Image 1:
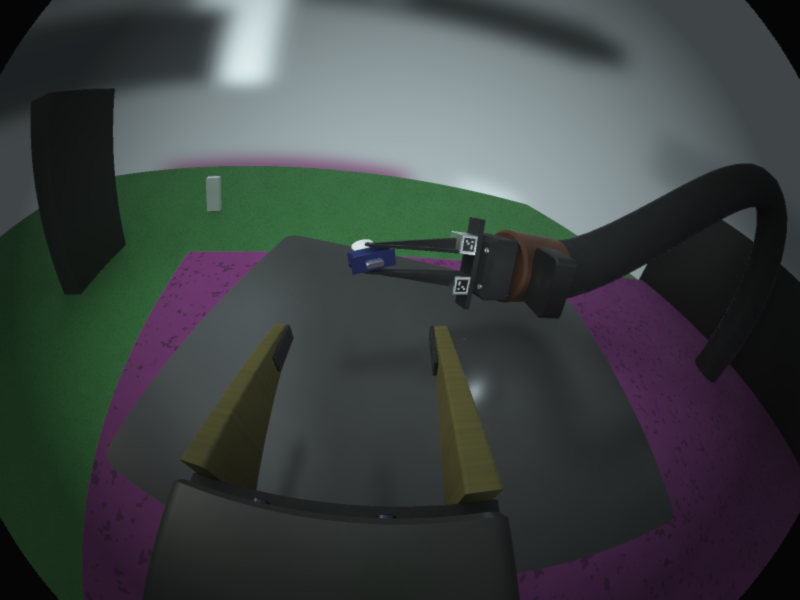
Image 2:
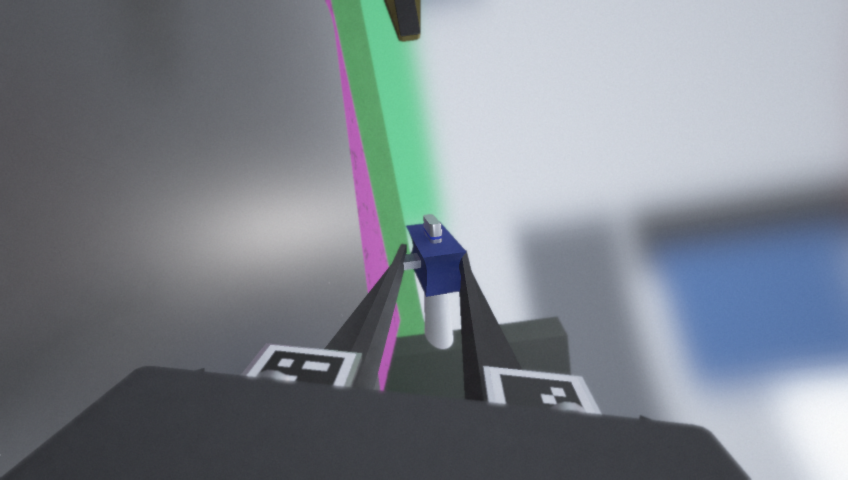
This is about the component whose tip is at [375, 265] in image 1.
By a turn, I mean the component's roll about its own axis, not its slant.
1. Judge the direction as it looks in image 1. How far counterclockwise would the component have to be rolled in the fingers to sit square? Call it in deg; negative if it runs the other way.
-15
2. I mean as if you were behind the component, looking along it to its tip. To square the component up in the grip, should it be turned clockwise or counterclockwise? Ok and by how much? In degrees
15 degrees counterclockwise
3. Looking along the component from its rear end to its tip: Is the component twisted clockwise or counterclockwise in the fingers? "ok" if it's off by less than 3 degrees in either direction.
clockwise
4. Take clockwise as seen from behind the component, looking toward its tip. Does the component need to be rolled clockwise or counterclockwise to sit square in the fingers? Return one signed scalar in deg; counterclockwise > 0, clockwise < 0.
15
